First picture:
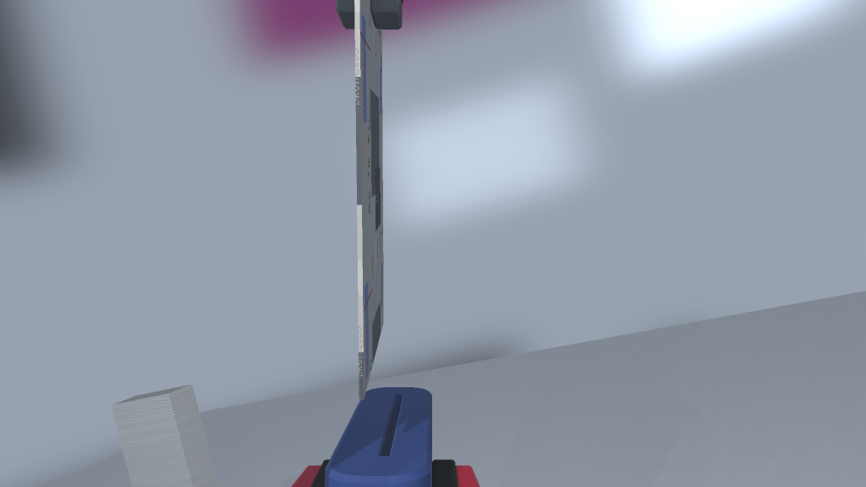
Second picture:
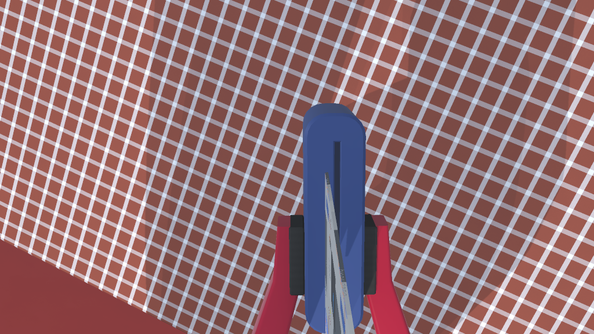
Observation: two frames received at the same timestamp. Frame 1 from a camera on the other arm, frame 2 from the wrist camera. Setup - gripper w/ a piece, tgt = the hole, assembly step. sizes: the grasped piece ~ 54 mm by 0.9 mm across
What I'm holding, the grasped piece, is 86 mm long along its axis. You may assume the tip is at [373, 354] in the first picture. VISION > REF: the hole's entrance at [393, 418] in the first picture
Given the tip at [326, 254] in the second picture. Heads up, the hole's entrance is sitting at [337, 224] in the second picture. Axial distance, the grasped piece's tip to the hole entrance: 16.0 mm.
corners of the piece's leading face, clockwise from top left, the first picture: [380, 324], [383, 324], [364, 397], [360, 397]
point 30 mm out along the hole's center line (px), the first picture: [393, 293]
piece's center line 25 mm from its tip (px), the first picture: [372, 248]
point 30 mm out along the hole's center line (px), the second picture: [344, 255]
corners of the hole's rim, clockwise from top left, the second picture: [334, 143], [340, 143], [339, 300], [334, 300]
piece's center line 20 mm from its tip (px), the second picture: [330, 290]
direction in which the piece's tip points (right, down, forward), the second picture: [-0.01, -0.36, 0.93]
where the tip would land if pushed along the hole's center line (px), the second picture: [324, 237]
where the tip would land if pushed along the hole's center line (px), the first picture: [373, 423]
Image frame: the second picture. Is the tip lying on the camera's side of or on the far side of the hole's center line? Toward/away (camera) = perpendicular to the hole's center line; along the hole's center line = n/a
far side
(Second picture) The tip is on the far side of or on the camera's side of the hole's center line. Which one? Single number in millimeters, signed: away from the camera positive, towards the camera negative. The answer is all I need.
3.8
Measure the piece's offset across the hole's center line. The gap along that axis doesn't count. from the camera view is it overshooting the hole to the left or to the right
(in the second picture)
to the left
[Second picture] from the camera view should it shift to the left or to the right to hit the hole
to the right
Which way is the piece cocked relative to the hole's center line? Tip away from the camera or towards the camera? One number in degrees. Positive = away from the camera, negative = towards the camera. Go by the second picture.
-9.4
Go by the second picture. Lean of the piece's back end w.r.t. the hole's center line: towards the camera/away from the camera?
away
